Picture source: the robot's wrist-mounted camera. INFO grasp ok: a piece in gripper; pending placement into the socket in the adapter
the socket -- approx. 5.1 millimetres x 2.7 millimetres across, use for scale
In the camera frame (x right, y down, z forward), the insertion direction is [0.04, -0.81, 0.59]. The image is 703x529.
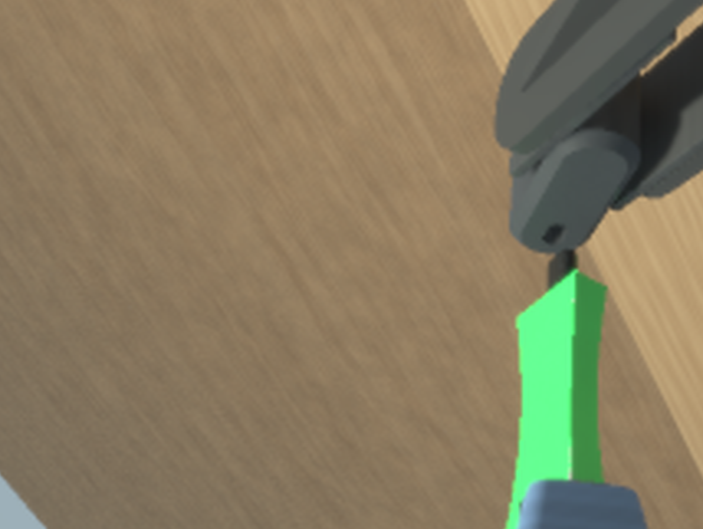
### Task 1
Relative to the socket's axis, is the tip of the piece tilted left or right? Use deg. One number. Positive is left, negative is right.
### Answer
1

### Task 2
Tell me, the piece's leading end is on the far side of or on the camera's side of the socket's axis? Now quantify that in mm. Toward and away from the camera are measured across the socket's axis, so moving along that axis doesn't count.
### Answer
Far side, 0.3 mm

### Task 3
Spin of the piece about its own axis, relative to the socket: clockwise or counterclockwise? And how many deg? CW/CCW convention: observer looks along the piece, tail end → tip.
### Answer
Can't tell exactly from this view: somewhere between 34 deg clockwise and 4 deg counterclockwise. I'd look again from closer, or from another side.

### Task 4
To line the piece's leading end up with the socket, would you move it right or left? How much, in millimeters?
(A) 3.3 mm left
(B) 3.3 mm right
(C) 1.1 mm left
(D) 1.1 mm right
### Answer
C

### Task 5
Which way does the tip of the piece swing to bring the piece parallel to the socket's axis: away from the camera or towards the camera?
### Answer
Towards
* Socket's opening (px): (555, 234)
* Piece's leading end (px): (562, 259)
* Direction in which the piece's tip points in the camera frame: [0.02, -0.70, 0.72]
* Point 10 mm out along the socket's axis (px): (552, 301)
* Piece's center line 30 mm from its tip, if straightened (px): (553, 477)
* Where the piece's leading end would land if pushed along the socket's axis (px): (563, 236)
